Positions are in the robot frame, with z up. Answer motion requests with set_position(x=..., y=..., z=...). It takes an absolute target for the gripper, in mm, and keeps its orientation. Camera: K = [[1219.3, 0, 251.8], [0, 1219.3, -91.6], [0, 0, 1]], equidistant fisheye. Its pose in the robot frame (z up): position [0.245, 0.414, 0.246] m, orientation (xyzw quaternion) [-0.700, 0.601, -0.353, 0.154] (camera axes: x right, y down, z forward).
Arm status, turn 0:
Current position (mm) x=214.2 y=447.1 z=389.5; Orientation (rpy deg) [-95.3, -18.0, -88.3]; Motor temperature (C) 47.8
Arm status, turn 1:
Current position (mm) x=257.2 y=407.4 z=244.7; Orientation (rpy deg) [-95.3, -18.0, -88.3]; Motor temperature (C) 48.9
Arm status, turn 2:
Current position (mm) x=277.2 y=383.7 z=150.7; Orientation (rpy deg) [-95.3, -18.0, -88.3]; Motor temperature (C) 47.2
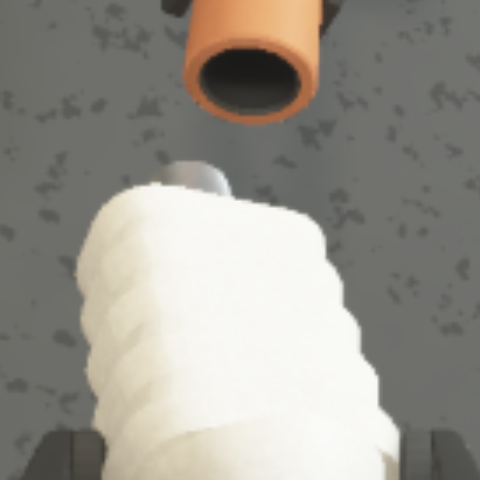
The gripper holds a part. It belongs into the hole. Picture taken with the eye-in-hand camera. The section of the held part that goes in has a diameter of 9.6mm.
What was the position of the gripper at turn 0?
x=214.2 y=447.1 z=389.5
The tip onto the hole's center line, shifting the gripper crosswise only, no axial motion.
set_position(x=277.5, y=379.3, z=156.9)
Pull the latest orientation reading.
[-95.3, -18.0, -88.3]
